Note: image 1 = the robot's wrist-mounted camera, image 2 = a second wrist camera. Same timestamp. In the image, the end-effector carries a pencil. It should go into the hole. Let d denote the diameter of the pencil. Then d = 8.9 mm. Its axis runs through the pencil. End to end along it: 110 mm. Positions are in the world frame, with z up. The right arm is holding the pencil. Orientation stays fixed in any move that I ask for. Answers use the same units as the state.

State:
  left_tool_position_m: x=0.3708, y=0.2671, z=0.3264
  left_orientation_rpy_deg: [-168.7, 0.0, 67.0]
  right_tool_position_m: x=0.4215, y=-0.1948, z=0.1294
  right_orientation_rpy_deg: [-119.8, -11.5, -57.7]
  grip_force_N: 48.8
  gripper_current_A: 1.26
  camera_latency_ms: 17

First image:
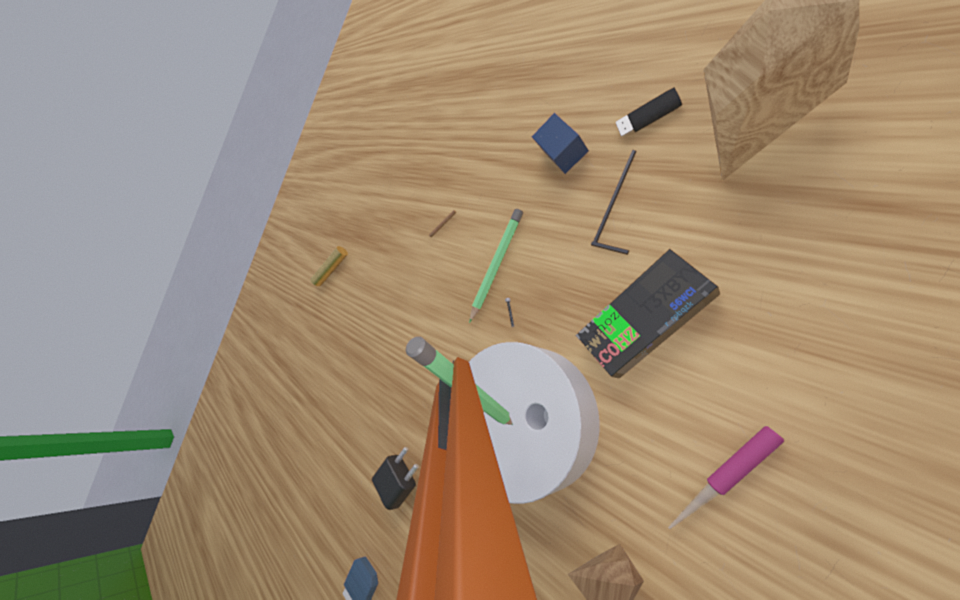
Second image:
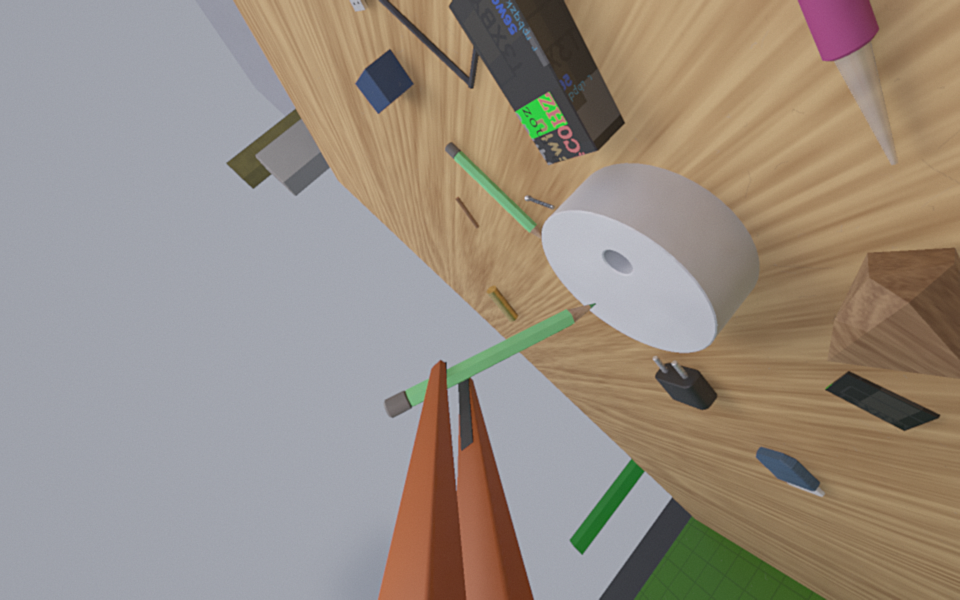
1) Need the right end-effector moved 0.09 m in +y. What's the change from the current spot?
x=0.0000, y=0.0900, z=0.0000

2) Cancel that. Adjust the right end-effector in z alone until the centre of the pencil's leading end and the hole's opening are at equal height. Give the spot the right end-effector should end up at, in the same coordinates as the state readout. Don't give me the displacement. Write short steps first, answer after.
Now at x=0.4215, y=-0.1948, z=0.1294
Move by x=0.0000, y=0.0000, z=-0.0223
x: 0.4215 + 0.0000 = 0.4215
y: -0.1948 + 0.0000 = -0.1948
z: 0.1294 - 0.0223 = 0.1071
=> x=0.4215, y=-0.1948, z=0.1071
